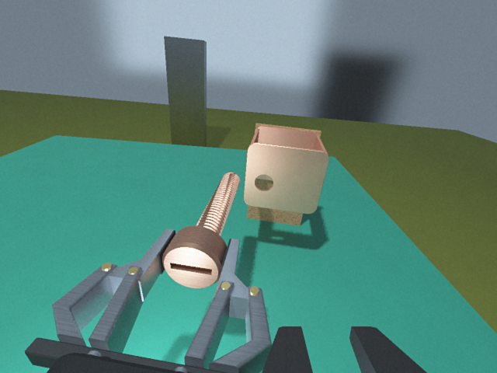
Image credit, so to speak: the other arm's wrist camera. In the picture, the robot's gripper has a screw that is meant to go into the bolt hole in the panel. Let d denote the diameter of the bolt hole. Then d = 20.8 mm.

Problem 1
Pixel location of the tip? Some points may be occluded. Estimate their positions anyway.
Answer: (231, 179)
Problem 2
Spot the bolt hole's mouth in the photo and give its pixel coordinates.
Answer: (263, 183)
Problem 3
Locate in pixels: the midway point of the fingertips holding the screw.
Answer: (202, 243)
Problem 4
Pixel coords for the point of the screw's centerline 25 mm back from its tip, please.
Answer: (226, 191)
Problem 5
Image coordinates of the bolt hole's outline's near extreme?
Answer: (266, 174)
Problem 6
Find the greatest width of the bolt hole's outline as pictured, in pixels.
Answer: 19
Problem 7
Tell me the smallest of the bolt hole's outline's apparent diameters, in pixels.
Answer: 17
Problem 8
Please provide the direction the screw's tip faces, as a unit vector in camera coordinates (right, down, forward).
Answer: [0.11, -0.44, 0.89]
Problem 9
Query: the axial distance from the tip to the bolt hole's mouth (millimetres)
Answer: 5.7
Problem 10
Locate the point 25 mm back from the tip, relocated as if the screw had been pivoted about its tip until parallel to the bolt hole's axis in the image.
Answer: (226, 191)
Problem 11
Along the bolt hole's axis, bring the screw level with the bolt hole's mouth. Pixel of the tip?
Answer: (232, 177)
